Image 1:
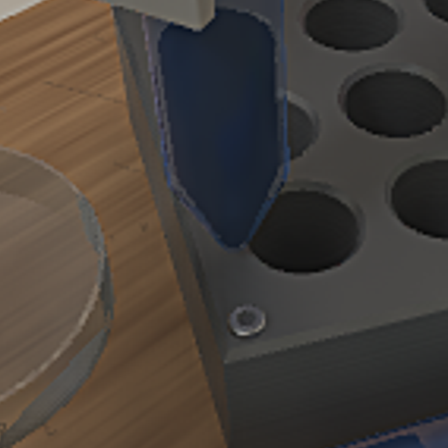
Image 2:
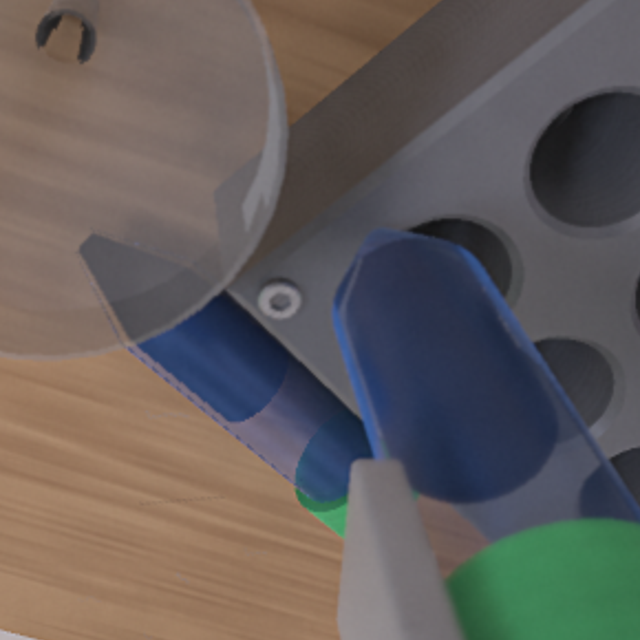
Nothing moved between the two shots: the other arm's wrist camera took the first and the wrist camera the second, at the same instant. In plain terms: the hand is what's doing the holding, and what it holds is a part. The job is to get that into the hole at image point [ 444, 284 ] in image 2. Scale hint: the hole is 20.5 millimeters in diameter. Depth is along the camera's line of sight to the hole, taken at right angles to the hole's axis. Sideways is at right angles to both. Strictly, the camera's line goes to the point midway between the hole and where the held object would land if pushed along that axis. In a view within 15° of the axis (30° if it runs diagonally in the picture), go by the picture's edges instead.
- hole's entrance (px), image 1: [302, 225]
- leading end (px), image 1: [234, 241]
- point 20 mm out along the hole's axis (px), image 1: [301, 144]
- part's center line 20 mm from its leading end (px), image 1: [226, 159]
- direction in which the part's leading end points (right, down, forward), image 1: [0.00, 0.65, 0.76]
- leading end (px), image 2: [381, 243]
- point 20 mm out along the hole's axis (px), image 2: [486, 363]
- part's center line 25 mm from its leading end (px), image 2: [426, 339]
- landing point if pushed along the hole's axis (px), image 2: [378, 236]
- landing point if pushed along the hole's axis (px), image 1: [234, 250]
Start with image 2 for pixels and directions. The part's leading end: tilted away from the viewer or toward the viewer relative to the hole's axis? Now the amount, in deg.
0 degrees
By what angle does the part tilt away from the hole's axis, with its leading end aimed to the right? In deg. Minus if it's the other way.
0
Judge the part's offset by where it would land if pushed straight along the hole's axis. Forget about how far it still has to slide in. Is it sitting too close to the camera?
Yes
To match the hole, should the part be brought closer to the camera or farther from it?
Farther
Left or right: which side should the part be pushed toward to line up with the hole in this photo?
right
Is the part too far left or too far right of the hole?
left
